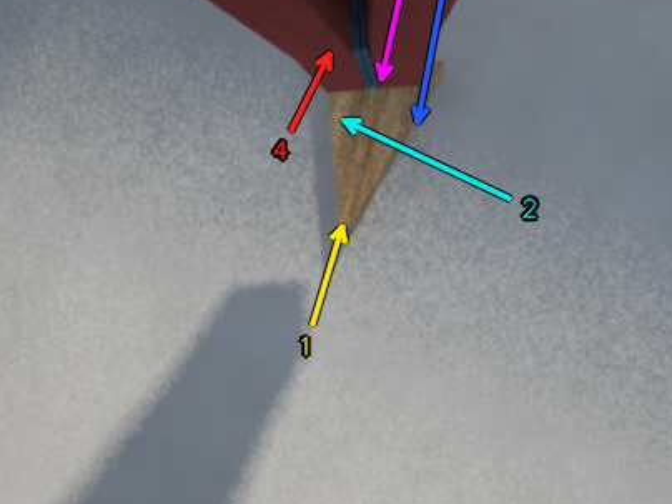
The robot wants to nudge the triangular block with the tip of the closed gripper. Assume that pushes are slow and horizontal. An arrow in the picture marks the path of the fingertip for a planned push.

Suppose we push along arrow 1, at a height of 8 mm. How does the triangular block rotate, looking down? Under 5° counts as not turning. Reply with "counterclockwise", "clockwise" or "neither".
neither
